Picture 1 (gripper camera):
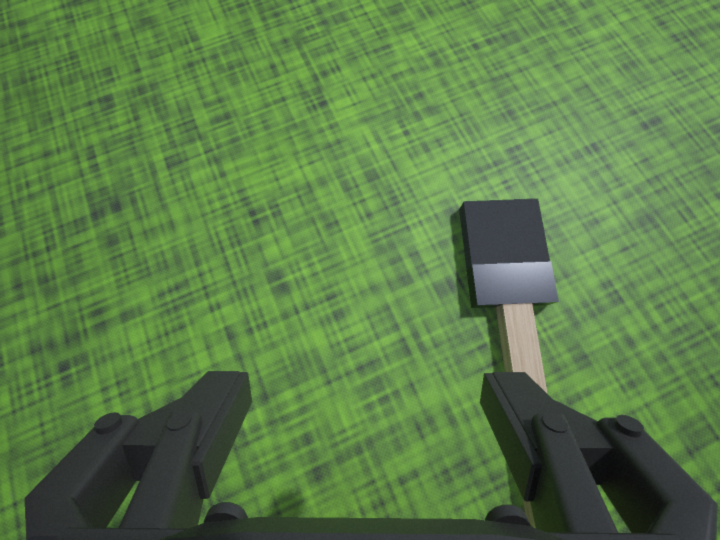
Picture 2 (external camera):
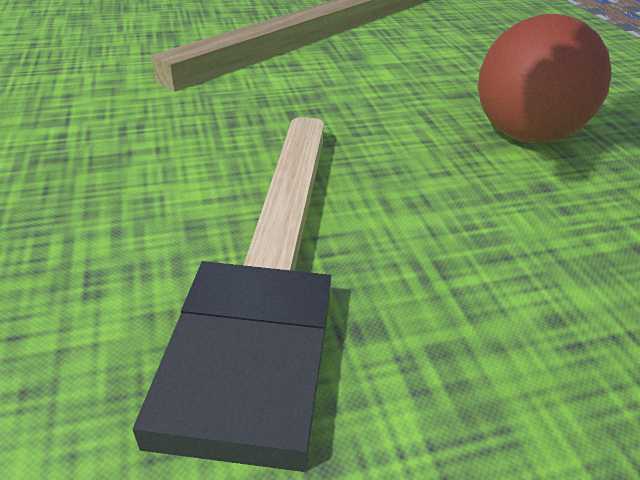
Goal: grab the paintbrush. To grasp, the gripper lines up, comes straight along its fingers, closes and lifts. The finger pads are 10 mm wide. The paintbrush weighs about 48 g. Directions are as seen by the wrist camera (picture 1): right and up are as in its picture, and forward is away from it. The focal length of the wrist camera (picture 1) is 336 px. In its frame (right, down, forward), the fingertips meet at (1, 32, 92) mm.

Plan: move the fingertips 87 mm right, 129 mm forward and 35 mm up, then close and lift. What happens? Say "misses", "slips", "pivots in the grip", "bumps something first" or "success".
bumps something first

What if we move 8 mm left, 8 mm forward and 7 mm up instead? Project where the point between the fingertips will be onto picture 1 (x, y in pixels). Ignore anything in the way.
(339, 352)

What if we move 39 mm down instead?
(365, 528)
